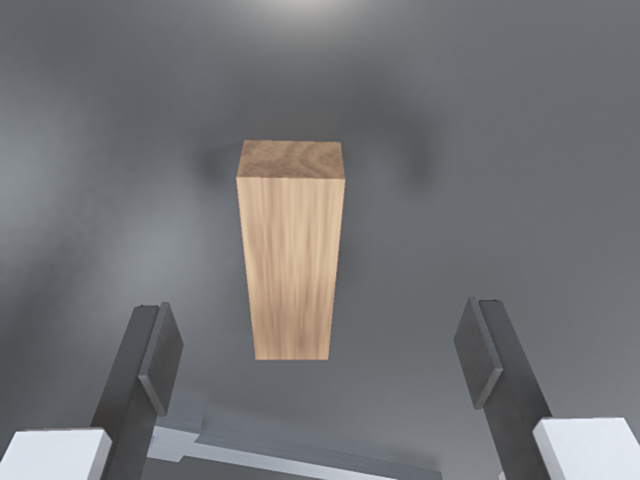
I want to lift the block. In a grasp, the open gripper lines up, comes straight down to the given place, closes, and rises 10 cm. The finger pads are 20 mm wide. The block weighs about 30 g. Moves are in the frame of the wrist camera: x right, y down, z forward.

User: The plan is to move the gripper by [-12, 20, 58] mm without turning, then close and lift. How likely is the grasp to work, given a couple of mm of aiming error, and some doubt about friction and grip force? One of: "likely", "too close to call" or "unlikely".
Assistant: likely

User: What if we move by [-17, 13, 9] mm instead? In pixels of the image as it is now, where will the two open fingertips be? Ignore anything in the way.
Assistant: [130, 358] and [396, 353]

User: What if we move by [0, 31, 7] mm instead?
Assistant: [185, 421] and [452, 415]

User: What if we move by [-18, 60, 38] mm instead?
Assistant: [162, 462] and [380, 456]

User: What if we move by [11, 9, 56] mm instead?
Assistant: [246, 320] and [442, 316]

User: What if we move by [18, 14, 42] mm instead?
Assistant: [259, 338] and [470, 334]
